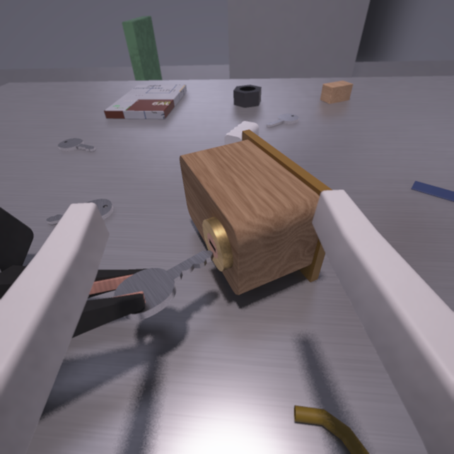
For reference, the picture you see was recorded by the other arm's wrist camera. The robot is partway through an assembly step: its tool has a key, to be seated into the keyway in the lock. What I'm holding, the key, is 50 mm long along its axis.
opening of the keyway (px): x=212, y=245
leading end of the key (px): x=212, y=253
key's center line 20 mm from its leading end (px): x=178, y=273
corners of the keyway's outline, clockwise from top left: x=209, y=238, x=215, y=248, x=216, y=253, x=209, y=242
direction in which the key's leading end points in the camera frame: [0.79, -0.42, 0.44]
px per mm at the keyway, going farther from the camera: 0.4
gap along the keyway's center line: 2 mm
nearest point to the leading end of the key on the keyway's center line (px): x=209, y=246
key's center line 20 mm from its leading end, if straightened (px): x=174, y=267
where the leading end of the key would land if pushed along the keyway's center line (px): x=215, y=252
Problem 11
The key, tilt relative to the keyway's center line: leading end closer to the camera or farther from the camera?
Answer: farther
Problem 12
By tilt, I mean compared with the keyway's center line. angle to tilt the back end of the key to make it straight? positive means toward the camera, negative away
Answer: -9°
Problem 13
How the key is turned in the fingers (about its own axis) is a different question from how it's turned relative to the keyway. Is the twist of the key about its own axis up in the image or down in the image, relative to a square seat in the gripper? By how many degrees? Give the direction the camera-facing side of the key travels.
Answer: Hard to tell from this view: probably between 12° down and 42° down. A closer look or another angle would help.
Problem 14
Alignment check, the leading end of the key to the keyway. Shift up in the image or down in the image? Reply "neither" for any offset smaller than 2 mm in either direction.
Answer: up
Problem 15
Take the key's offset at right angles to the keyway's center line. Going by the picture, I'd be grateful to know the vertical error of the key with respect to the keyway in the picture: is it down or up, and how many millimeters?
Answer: Down, 4 mm
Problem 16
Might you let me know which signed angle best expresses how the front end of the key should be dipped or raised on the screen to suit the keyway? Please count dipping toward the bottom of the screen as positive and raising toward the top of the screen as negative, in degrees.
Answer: +9°
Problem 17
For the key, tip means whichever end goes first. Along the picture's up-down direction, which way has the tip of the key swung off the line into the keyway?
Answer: Upward
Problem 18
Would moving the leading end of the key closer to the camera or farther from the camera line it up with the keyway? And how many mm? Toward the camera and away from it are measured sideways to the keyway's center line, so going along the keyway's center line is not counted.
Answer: Hard to tell from this view: somewhere between 7 mm closer and 3 mm farther. A closer look or another angle would help.
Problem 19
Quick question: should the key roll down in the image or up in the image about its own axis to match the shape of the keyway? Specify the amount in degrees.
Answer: Hard to tell from this view: somewhere between 10° up and 20° down. I'd look again from closer, or from another side.
